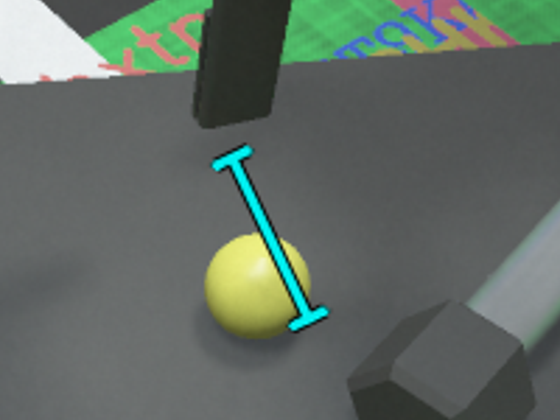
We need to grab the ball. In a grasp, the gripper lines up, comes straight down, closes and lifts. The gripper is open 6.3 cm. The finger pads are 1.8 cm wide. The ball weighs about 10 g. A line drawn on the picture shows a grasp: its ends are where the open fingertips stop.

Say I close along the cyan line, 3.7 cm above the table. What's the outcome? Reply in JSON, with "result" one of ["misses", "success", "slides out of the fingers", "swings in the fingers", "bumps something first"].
{"result": "misses"}
